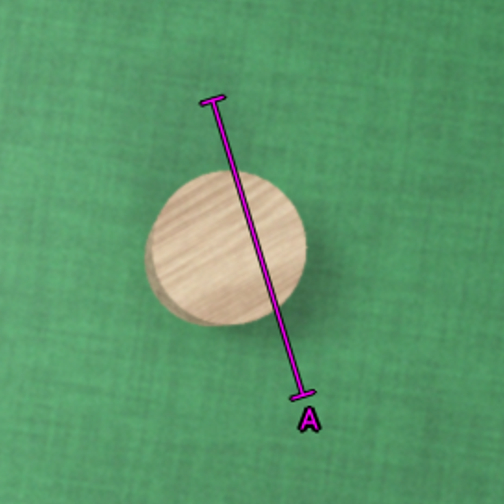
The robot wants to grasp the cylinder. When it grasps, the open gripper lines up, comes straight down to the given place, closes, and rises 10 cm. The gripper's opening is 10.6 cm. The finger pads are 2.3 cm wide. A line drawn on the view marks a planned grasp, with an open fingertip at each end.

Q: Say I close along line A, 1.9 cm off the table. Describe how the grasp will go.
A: It's held firmly, and lifts cleanly.
